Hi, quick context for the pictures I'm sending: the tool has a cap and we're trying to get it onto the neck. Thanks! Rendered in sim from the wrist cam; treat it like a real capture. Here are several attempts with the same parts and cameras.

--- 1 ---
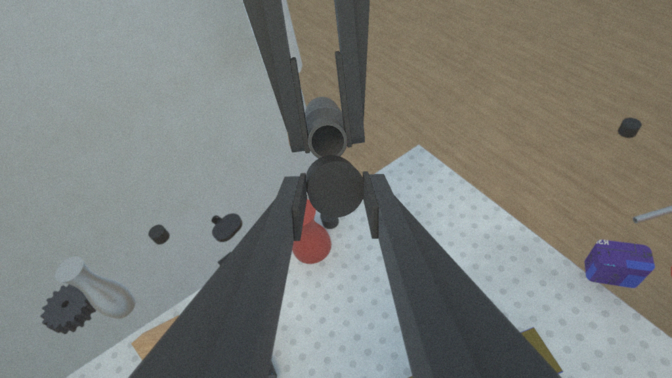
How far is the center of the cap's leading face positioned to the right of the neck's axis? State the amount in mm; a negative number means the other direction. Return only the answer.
1.1
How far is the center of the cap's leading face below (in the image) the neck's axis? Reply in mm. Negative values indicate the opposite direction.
13.5
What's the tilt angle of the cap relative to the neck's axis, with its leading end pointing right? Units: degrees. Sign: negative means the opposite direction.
-4.7
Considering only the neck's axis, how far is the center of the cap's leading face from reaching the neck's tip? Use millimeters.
Hard to tell from nearly end-on: roughly 0 to 7 mm. A look from the side would help.

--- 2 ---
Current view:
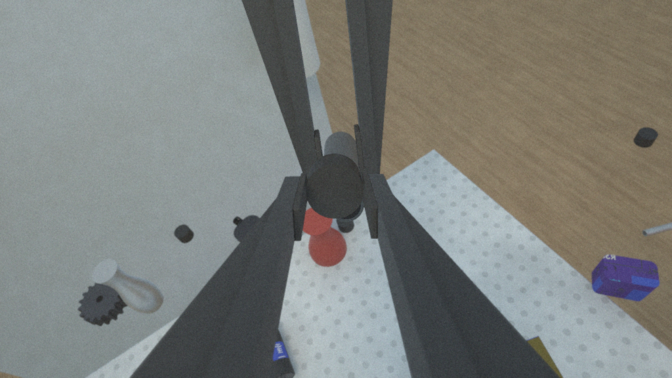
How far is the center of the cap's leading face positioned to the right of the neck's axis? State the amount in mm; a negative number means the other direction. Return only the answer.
-3.7
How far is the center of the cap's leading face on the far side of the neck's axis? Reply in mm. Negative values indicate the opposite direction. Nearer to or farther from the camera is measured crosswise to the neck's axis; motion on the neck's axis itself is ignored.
-14.2
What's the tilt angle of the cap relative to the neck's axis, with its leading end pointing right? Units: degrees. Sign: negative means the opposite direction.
0.0
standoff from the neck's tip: 10.0 mm

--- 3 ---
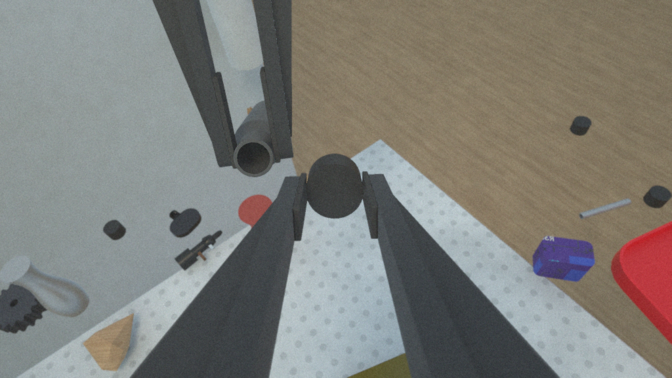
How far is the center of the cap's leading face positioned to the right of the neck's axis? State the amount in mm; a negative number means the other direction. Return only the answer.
27.2
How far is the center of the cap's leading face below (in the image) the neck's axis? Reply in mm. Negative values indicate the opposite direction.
7.5
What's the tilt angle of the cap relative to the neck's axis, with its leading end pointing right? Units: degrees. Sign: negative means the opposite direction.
5.5
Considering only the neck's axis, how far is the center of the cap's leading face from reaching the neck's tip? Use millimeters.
Hard to tell from nearly end-on: roughly 0 to 8 mm. A look from the side would help.

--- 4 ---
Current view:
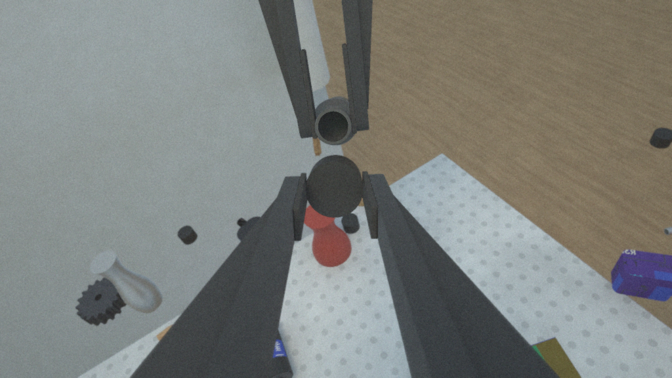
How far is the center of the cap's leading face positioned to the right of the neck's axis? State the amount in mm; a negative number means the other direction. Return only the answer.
1.1
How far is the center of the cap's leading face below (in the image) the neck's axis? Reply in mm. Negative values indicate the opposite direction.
17.6
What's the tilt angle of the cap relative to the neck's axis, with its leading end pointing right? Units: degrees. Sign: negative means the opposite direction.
0.0
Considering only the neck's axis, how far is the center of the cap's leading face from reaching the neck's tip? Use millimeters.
Hard to tell from nearly end-on: roughly 2 to 18 mm. A look from the side would help.

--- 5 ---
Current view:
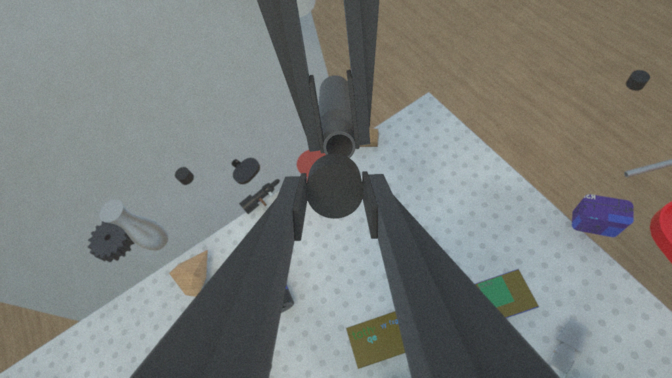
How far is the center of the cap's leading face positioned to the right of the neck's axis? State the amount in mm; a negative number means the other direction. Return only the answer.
-2.6
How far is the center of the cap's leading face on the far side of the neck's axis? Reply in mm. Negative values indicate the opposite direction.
-0.2
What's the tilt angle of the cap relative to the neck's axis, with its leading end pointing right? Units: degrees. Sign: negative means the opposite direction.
0.0
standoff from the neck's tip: 30.7 mm

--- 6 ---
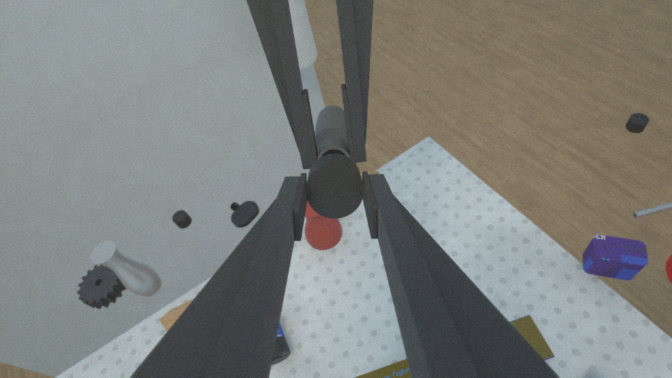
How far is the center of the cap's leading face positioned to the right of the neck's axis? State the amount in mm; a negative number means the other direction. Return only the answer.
0.0
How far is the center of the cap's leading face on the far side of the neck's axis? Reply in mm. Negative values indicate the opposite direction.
0.0
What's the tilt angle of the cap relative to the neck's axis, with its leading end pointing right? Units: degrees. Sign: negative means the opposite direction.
0.0
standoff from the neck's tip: 21.3 mm

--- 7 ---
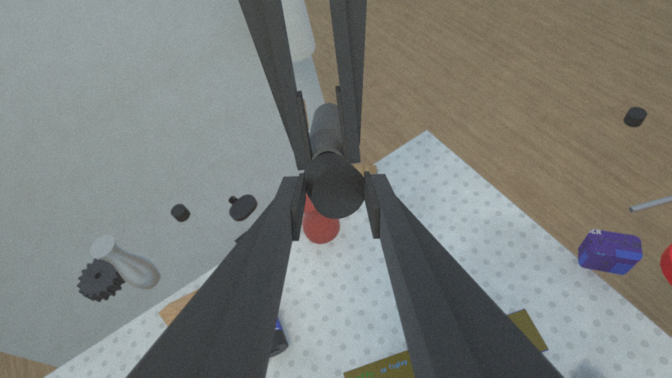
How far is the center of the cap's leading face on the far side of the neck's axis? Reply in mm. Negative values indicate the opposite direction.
-1.8
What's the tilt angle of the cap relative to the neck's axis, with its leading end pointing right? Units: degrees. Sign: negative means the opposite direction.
-16.1
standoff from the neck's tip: 22.3 mm

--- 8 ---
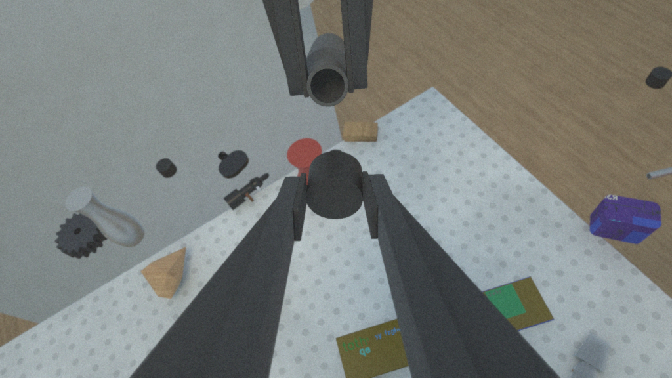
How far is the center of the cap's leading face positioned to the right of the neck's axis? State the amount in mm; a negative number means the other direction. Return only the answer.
2.5
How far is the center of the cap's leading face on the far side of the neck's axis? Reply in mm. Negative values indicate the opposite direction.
28.3
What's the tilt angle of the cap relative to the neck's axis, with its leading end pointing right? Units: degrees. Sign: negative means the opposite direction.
2.6
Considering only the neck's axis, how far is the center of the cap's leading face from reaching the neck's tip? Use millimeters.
Hard to tell from nearly end-on: roughly 0 to 9 mm. A look from the side would help.
